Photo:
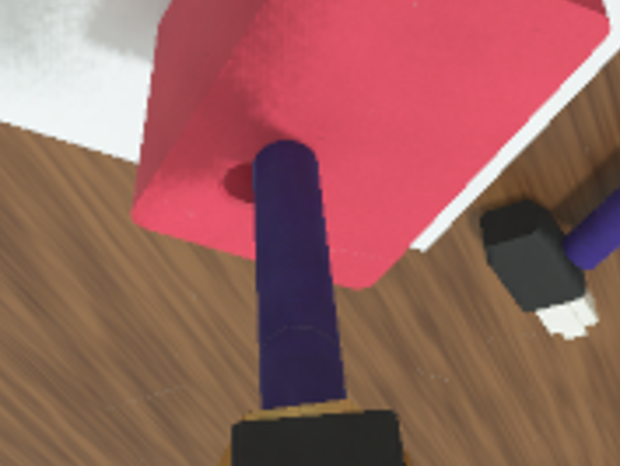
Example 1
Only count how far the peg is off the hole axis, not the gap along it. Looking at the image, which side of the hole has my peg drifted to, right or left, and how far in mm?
Right, 4.1 mm

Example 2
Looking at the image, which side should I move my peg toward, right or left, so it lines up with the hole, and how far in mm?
Left, 4.1 mm

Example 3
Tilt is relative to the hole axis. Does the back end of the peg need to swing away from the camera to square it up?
Yes

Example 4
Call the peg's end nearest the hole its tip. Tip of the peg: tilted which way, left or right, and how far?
3.1° to the left

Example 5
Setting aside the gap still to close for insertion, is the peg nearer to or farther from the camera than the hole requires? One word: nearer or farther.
nearer
